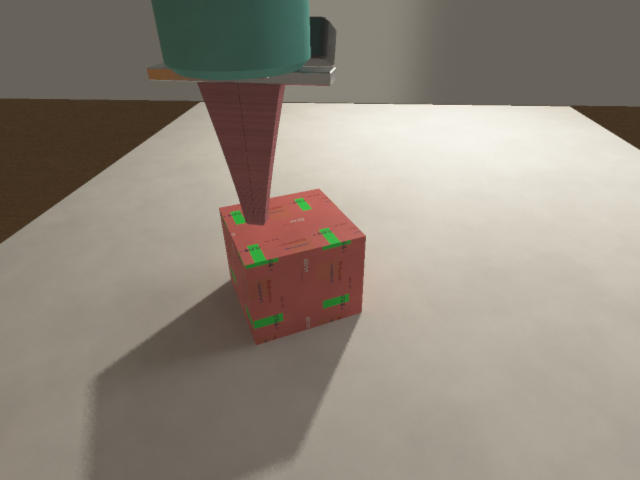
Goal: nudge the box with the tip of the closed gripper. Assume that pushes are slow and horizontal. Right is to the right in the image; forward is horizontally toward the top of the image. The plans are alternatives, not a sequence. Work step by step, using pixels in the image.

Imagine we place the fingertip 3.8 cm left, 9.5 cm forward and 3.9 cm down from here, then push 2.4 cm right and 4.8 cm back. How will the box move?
Center of mass: [290, 260]
Path: [231, 206] to [251, 236]
Looking along the push, its line passes 2.4 cm right of the center of mass.
Pushing on the right turns it counterclockwise.
Answer: It slides, and turns counterclockwise by about 20° (seen from above).

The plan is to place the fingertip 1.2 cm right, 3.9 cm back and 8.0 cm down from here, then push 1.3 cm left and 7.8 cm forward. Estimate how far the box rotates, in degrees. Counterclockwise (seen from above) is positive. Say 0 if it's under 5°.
Center of mass: [290, 260]
Path: [280, 366] to [272, 286]
Looking along the push, its line passes 1.6 cm left of the center of mass.
Pushing on the left turns it clockwise.
Answer: -37

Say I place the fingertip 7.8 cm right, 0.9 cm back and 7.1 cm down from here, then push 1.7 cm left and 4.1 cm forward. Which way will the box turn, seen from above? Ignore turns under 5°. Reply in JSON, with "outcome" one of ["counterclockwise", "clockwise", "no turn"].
Center of mass: [290, 260]
Path: [381, 320] to [351, 282]
Looking along the push, its line passes 3.8 cm right of the center of mass.
Pushing on the right turns it counterclockwise.
Answer: {"outcome": "counterclockwise"}
